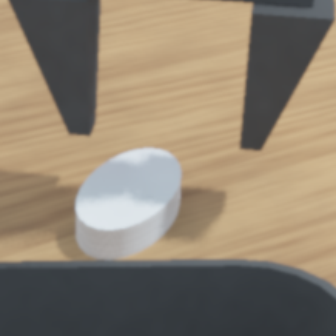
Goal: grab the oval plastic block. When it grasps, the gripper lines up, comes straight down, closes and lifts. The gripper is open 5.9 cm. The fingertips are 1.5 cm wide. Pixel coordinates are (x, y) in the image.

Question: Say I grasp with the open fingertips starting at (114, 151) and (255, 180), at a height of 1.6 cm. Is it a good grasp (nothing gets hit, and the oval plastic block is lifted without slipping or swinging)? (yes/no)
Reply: no
